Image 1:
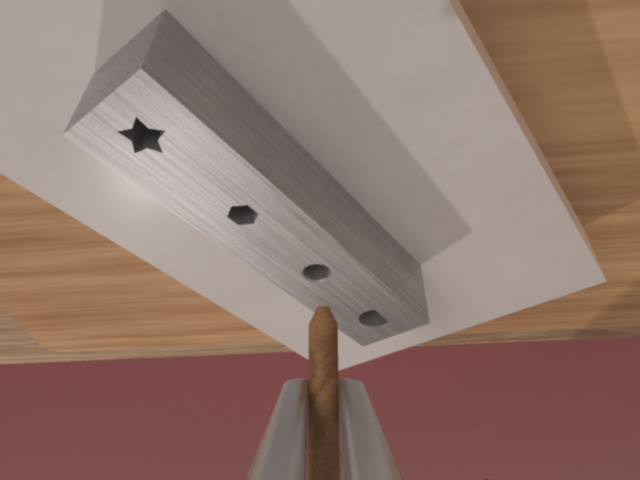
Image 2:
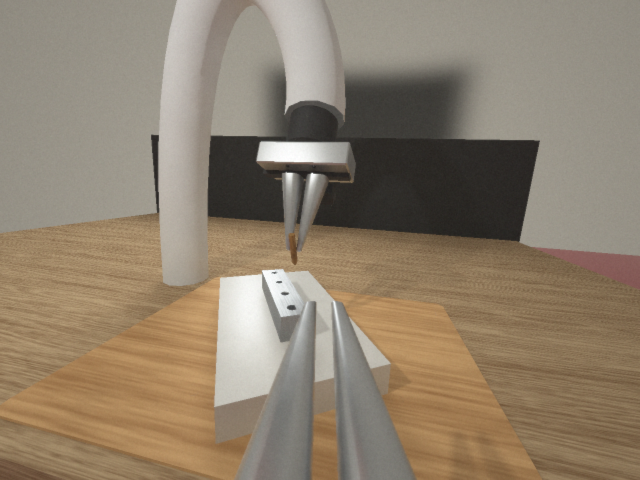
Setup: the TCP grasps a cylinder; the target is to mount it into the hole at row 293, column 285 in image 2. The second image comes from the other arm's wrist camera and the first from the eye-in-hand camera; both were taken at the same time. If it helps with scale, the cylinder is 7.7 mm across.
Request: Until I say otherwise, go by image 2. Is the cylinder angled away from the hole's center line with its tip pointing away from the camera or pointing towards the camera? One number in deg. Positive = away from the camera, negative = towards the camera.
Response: 17
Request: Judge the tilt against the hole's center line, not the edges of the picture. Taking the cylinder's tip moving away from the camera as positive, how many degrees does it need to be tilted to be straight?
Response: -17°
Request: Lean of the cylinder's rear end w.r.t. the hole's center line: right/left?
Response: Left
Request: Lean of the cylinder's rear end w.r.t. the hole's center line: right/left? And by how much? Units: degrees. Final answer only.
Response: Left, 7°
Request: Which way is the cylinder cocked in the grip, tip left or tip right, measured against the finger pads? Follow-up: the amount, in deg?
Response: 0°
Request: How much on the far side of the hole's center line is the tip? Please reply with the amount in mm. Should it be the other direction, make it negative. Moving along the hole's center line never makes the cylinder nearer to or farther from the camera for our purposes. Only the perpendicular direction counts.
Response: 21.7
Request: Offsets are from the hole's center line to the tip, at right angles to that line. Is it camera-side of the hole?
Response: No.
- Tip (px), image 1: (323, 307)
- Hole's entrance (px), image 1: (316, 273)
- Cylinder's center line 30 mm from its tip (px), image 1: (323, 427)
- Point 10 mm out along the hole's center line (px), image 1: (316, 298)
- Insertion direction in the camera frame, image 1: [0.00, -0.76, 0.64]
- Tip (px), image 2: (295, 264)
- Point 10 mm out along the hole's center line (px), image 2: (285, 285)
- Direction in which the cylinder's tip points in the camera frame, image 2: [0.04, 0.88, 0.48]
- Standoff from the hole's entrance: 29.2 mm
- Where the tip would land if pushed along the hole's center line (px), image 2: (294, 286)
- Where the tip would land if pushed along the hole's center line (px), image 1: (322, 225)
